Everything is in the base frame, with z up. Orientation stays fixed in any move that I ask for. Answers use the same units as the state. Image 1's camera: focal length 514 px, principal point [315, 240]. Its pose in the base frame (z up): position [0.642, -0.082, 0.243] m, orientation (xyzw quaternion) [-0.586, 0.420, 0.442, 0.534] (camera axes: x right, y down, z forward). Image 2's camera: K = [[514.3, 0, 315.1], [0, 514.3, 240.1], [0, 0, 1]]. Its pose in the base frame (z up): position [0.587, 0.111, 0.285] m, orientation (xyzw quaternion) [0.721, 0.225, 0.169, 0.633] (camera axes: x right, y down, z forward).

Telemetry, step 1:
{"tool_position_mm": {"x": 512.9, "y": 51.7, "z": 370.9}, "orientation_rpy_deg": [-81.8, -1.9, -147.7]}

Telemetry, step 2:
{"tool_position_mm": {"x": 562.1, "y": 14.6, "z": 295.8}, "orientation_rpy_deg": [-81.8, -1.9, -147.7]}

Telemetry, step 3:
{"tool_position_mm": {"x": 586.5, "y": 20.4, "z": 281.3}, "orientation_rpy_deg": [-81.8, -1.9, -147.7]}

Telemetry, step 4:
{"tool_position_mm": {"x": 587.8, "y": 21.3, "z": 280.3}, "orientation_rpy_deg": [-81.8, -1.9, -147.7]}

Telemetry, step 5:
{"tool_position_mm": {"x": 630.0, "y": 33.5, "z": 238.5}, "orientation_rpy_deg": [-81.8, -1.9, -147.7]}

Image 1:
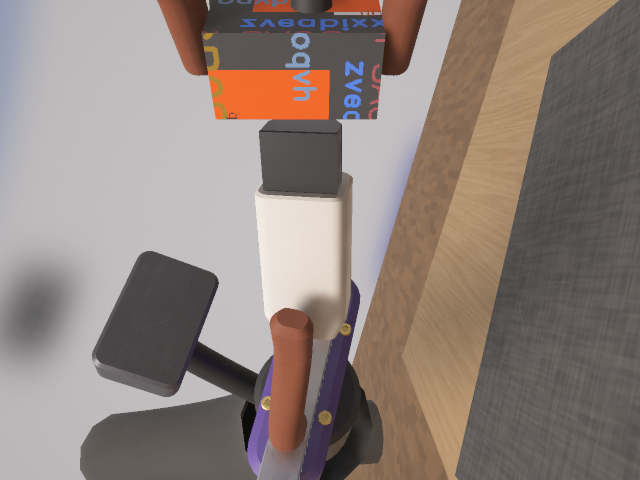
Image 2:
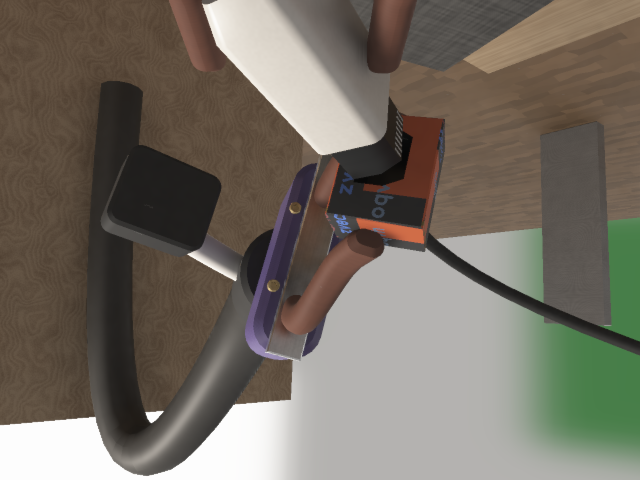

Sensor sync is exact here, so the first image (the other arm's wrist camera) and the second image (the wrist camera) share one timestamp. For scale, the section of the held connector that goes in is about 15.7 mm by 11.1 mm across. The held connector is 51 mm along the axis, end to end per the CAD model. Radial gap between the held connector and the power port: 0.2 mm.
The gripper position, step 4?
{"x": 587.8, "y": 21.3, "z": 280.3}
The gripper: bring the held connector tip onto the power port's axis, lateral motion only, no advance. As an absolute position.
{"x": 630.4, "y": 33.4, "z": 236.7}
